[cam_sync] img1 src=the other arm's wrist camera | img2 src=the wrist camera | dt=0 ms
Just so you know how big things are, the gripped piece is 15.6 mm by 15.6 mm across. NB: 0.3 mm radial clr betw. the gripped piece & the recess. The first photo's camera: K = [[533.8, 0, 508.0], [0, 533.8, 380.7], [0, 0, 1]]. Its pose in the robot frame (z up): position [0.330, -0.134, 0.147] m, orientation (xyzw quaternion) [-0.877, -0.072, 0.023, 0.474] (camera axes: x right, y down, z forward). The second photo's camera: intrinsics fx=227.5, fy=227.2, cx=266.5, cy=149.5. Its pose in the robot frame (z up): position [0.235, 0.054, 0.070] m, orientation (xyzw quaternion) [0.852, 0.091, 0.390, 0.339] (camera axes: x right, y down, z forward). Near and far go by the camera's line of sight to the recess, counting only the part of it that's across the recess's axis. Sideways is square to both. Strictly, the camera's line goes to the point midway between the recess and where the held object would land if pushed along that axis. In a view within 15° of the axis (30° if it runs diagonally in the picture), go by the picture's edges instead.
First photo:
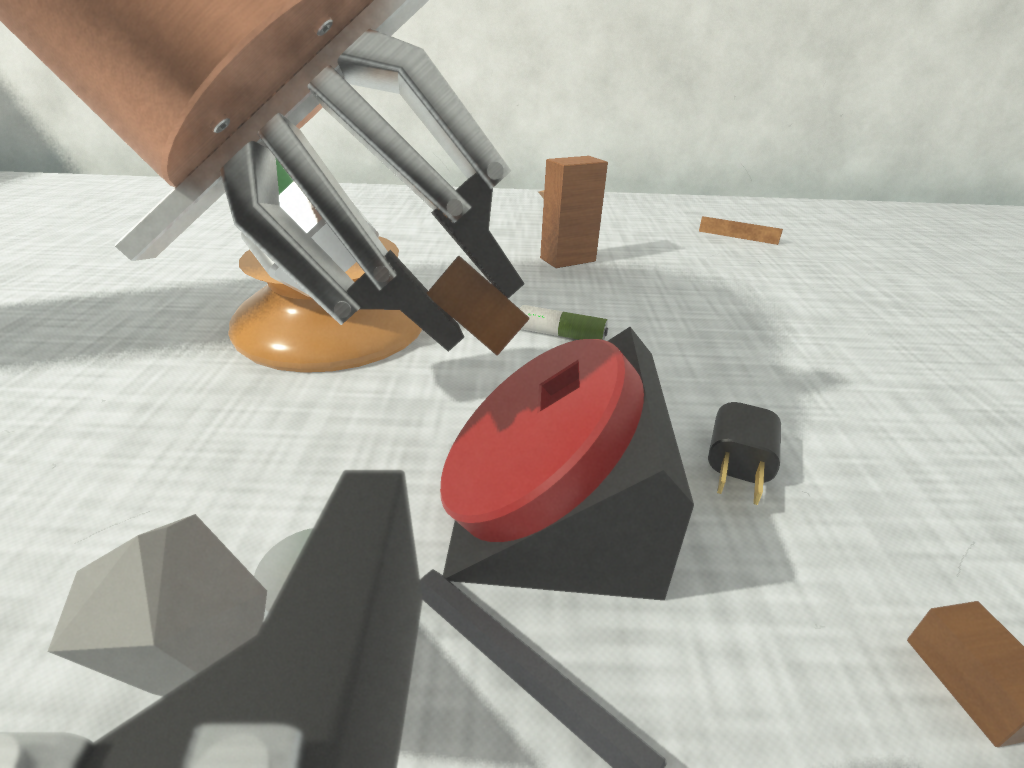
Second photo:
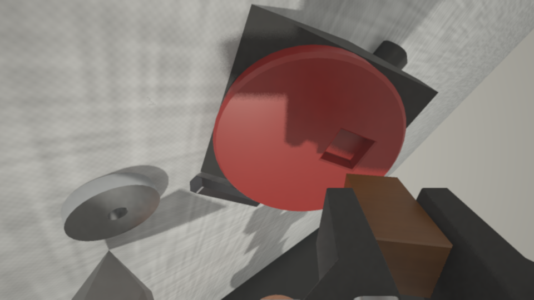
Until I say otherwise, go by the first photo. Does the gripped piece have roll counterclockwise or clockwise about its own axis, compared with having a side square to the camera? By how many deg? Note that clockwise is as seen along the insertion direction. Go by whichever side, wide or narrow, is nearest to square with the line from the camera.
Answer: 1° clockwise
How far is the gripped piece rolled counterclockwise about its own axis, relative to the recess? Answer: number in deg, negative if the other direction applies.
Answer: 22
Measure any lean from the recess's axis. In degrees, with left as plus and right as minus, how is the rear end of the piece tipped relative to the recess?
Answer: +6°
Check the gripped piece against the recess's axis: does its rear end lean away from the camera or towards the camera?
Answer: away
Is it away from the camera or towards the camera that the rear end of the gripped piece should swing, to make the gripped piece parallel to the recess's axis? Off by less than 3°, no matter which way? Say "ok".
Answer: towards
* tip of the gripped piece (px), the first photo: [512, 335]
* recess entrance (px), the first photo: [558, 385]
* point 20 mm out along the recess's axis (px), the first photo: [521, 345]
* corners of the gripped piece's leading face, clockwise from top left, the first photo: [526, 316], [530, 318], [497, 356], [496, 351]
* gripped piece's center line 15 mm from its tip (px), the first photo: [477, 304]
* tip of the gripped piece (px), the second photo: [366, 195]
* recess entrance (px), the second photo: [347, 151]
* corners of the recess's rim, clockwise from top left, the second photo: [341, 129], [375, 142], [352, 170], [320, 159]
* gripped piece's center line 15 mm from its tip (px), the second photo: [381, 225]
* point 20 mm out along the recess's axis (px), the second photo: [362, 185]
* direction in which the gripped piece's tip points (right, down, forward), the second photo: [0.13, -0.37, 0.92]
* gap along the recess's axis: 25 mm
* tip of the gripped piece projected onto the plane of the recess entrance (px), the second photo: [347, 151]
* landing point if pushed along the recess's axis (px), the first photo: [558, 385]
